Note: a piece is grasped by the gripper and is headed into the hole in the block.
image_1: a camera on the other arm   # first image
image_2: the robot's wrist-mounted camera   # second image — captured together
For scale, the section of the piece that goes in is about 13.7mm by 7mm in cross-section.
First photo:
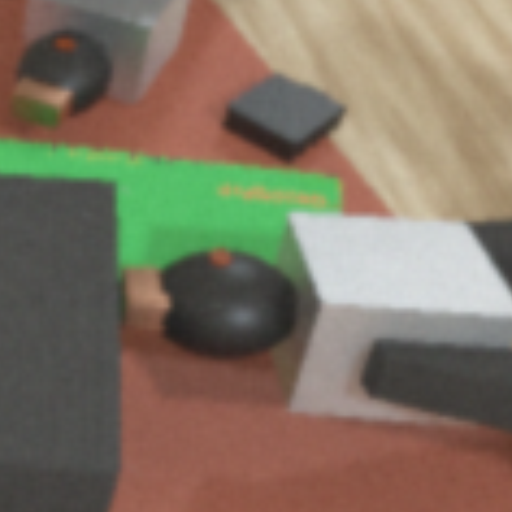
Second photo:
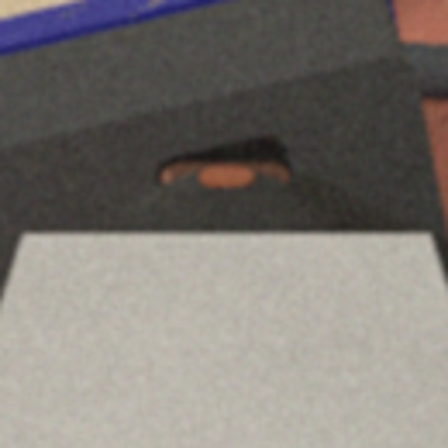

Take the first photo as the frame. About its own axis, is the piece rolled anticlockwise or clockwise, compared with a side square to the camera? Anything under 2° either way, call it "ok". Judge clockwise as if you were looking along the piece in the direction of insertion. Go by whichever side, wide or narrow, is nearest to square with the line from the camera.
anticlockwise

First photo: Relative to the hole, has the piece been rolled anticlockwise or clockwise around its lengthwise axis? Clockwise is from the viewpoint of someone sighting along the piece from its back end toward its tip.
clockwise

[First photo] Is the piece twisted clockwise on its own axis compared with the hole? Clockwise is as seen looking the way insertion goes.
yes
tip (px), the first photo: [122, 297]
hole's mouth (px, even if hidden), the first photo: [109, 296]
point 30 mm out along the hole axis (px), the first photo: [276, 308]
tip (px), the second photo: [226, 191]
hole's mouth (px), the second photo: [227, 182]
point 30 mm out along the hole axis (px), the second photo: [227, 335]
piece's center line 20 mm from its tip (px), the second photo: [226, 288]
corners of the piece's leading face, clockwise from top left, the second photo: [166, 163], [287, 163], [285, 218], [167, 218]
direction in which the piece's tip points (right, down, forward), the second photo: [0.00, -0.40, 0.92]
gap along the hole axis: 2.3 mm
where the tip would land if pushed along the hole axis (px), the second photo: [226, 182]
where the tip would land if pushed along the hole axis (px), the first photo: [109, 296]
